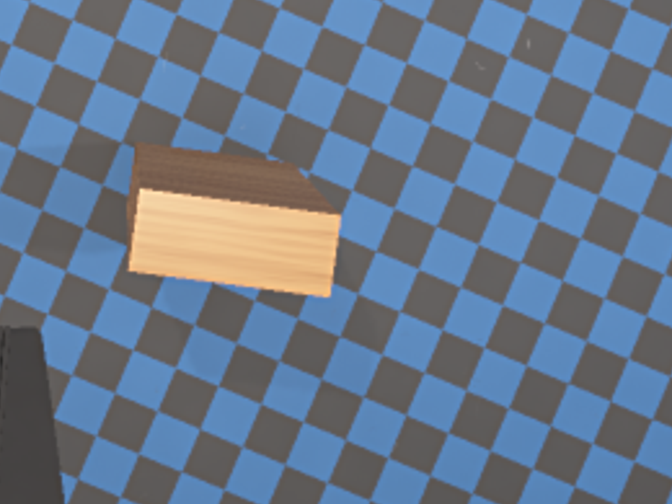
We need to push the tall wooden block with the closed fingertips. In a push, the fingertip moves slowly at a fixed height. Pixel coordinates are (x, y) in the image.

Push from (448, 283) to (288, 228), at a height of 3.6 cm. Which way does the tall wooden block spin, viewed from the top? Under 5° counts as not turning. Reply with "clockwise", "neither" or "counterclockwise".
neither
